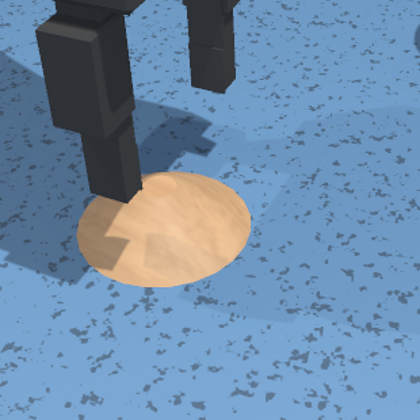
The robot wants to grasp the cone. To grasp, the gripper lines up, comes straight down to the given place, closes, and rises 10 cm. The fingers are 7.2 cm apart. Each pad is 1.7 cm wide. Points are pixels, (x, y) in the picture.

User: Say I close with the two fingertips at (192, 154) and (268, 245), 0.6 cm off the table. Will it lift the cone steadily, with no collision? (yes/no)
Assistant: no
